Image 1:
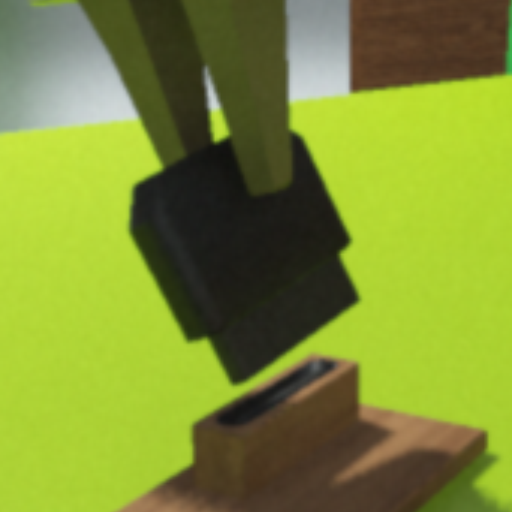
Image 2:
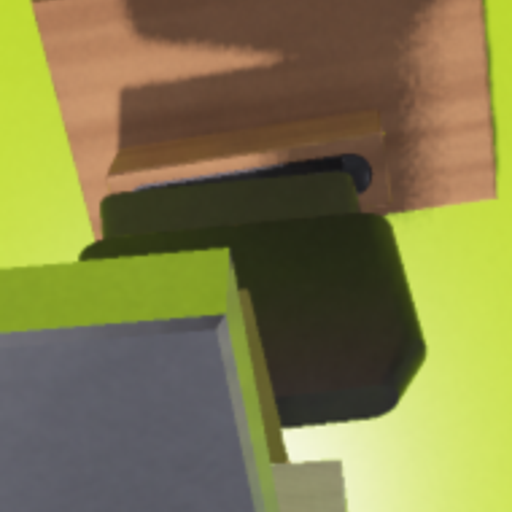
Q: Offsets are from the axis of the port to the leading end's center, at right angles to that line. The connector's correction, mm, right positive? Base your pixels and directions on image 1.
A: -3.6 mm

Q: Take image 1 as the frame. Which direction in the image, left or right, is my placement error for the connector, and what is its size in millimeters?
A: Right, 3.6 mm

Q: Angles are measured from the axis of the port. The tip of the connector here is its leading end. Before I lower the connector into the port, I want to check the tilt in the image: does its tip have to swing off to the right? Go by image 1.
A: No

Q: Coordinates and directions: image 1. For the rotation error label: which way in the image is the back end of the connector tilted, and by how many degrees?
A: Left, 25°

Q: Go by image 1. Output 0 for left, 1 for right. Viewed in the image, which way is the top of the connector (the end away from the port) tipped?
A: 0

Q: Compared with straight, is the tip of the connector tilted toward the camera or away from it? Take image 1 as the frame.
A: The tip is tilted 10° toward the camera.
